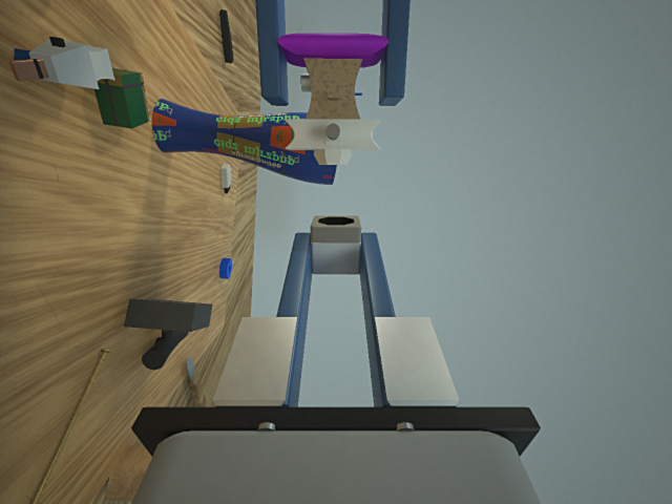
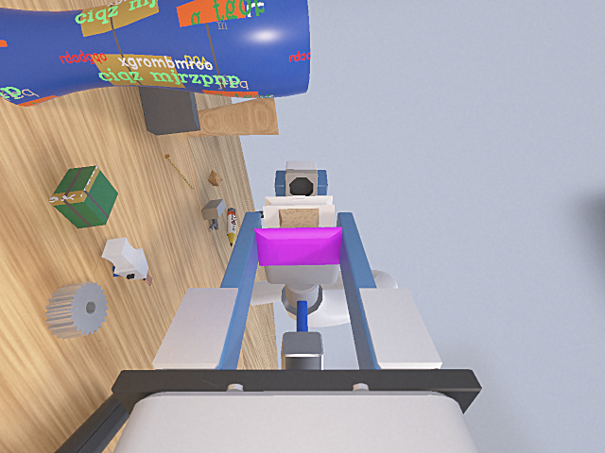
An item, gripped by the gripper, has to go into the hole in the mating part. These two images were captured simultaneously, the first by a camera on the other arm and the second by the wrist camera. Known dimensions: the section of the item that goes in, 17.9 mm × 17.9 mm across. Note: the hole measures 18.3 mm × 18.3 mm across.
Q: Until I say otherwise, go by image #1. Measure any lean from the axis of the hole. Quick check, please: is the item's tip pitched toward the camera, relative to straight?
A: Yes
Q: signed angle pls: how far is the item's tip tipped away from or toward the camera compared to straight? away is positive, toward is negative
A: -3°
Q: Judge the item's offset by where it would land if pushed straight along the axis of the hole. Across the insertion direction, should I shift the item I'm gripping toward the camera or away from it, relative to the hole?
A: I should shift it toward the camera.
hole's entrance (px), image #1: [336, 220]
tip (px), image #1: [333, 164]
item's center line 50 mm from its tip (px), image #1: [333, 46]
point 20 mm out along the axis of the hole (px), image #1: [336, 180]
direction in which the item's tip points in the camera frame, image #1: [0.00, 0.96, 0.29]
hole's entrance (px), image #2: [301, 188]
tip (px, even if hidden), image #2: [299, 204]
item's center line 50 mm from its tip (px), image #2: [298, 249]
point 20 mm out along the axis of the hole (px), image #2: [301, 201]
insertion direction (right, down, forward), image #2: [-0.01, -0.58, 0.81]
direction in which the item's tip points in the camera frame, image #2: [-0.01, -0.54, 0.84]
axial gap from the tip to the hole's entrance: 27.5 mm
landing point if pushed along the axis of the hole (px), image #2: [299, 185]
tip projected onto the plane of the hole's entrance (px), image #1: [333, 219]
